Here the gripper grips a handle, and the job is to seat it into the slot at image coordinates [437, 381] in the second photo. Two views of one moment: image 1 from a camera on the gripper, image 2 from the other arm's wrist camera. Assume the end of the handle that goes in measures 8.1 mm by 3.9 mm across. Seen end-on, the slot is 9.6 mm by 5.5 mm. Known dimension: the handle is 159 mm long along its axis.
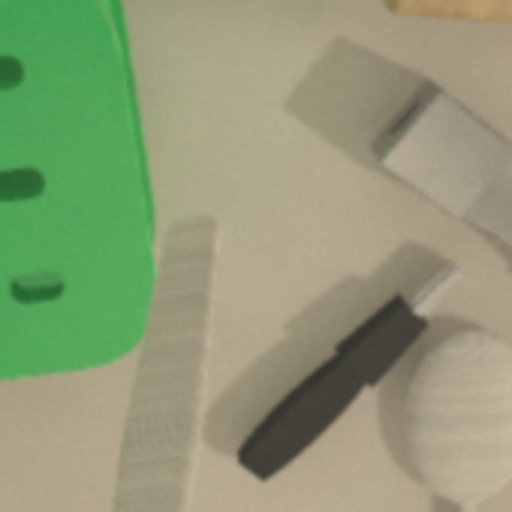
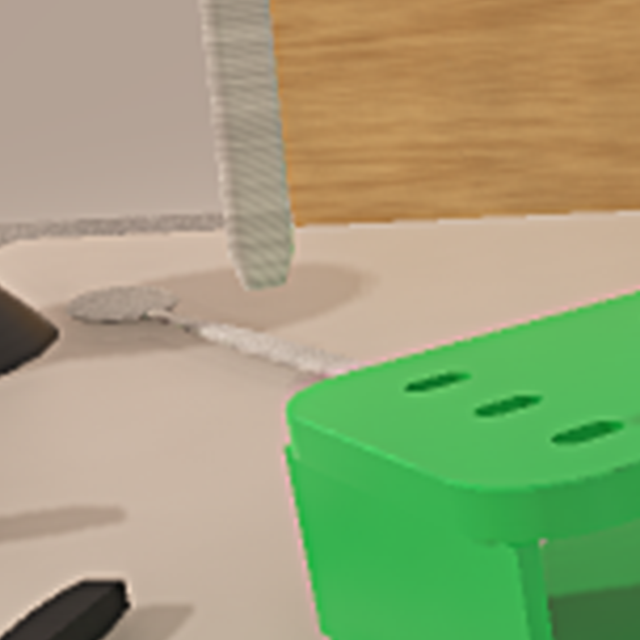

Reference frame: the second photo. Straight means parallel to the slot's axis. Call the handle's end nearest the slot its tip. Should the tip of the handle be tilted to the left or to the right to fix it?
The tip should be tilted to the right.
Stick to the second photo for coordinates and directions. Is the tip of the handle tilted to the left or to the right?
The tip is tilted to the left.
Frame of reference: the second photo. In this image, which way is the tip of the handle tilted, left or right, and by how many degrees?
Left, 4.9 degrees
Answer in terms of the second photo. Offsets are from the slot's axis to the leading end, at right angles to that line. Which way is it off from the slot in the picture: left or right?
Left
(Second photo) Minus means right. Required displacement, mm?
-19.1 mm
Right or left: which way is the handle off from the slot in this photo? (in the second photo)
It's off to the left.
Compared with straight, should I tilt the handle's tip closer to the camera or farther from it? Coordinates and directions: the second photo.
Farther from the camera.
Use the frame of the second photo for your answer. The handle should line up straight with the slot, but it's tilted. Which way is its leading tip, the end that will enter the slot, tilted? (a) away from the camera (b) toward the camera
b
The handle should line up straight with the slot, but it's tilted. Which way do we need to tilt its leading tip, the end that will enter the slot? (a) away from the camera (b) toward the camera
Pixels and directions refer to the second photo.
a
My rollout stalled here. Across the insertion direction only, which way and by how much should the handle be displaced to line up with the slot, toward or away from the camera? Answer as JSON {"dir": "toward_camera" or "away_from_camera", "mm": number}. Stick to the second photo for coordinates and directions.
{"dir": "away_from_camera", "mm": 26.2}
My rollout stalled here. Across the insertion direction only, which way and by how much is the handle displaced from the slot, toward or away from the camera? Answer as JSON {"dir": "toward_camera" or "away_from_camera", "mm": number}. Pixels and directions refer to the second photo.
{"dir": "toward_camera", "mm": 26.2}
